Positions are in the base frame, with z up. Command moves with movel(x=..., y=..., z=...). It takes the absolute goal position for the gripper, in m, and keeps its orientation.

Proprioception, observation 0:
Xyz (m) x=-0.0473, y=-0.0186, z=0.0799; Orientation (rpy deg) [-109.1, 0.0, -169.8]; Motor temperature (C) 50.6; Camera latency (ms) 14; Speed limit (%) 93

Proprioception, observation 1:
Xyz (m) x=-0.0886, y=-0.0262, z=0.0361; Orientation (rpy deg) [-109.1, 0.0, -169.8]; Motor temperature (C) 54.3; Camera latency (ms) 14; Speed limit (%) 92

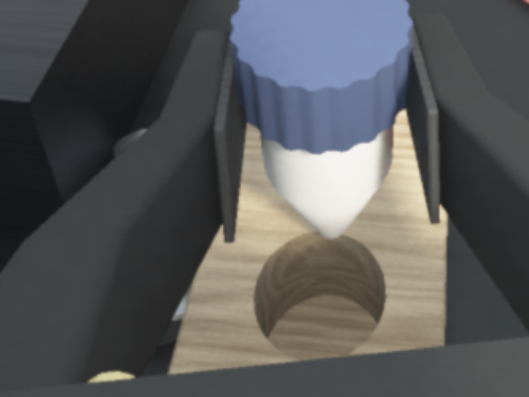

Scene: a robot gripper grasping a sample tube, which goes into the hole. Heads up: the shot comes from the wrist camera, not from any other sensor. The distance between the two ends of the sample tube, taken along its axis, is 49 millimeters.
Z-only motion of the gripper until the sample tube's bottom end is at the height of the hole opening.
movel(x=-0.0886, y=-0.0262, z=0.0318)
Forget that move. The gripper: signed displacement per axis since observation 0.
x=-0.0413, y=-0.0076, z=-0.0438
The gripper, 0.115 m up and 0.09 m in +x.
movel(x=0.0014, y=-0.0262, z=0.1511)
